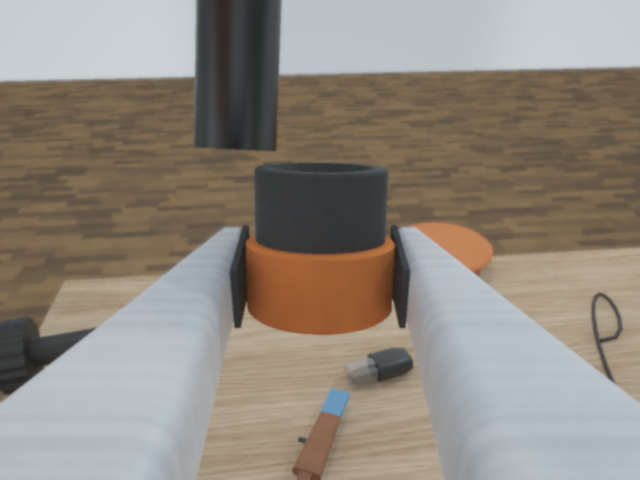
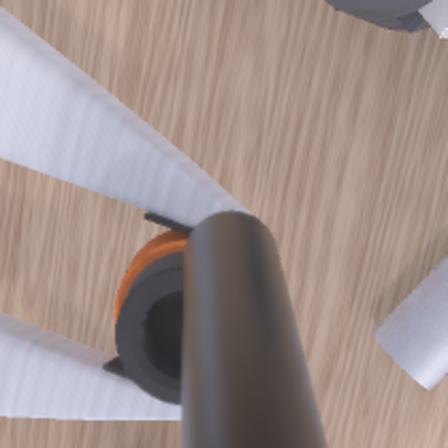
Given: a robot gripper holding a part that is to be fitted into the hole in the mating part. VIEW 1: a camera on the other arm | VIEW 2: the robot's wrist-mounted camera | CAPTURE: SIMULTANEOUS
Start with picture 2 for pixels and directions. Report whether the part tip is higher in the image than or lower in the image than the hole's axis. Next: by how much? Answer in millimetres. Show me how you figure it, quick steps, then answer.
Tip at (231, 257), hole at (186, 339)
Gap along the axis ≈ 2.5 mm
Pushed straight in, it lands at (231, 254)
Its miss has a component of 85.0 px up in the image
Scale that way ≈ 6.68 px/mm
Offset = 85.0 / 6.68 = 12.7 mm
So: 12.7 mm higher

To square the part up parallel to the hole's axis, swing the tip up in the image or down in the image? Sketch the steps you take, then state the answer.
Tip at (231, 257)
50 mm back along its center line: (246, 387)
If it were straight, that would be at (219, 362)
The difference has a component of 25.6 px down in the image
At about 9.18 px/mm, that's 25.6 / 9.18 = 2.8 mm
Its rear end leans asin(2.8 / 50) = 3° that way, so its tip points up in the image
So: Down

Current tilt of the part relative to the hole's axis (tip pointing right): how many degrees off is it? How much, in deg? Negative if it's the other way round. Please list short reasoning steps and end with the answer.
Tip at (231, 257)
50 mm back along its center line: (246, 387)
If it were straight, that would be at (219, 362)
The difference has a component of 26.9 px right
At about 9.6 px/mm, that's 26.9 / 9.6 = 2.8 mm
Its rear end leans asin(2.8 / 50) = 3° that way, so its tip points left
So: -3
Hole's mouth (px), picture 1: (321, 167)
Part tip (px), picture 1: (235, 149)
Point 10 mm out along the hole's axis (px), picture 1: (322, 103)
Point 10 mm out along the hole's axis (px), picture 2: (182, 358)
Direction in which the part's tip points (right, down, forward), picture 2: [-0.05, -0.45, 0.89]
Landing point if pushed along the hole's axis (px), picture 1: (235, 164)
